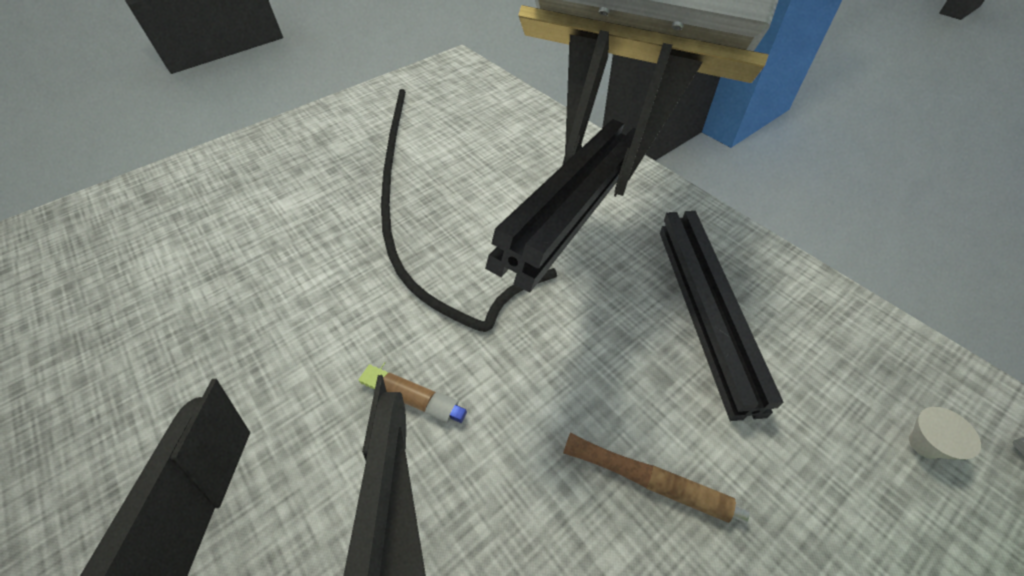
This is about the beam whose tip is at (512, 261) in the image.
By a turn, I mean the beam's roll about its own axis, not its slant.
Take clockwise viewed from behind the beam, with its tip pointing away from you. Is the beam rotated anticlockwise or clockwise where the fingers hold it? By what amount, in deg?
Anticlockwise, 6.9 degrees
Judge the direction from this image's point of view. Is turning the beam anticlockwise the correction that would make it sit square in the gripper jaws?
Yes
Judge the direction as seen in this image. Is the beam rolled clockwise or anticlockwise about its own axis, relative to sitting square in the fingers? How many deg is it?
Clockwise, 6.9 degrees
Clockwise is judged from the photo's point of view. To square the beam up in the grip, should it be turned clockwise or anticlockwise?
Anticlockwise
